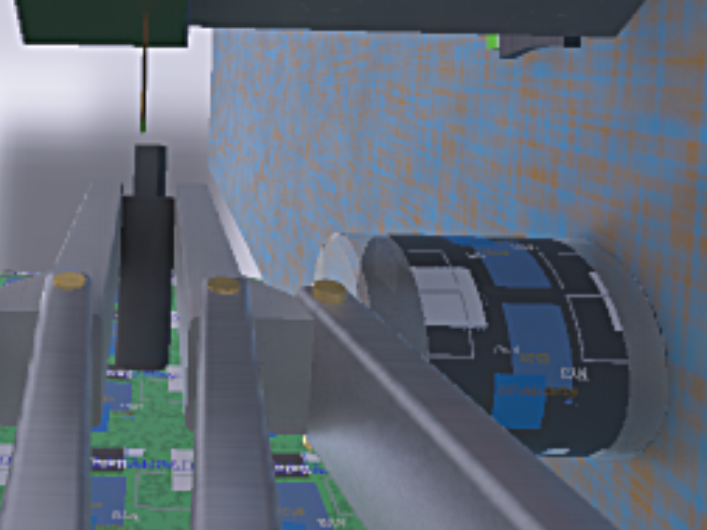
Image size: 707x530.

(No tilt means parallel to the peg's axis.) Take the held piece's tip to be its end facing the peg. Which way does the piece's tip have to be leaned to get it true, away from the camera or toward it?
Away
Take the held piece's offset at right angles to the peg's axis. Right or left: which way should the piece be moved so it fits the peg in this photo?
left
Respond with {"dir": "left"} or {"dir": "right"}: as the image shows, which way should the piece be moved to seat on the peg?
{"dir": "left"}
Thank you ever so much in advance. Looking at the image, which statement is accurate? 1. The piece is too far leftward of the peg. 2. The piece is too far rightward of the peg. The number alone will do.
2
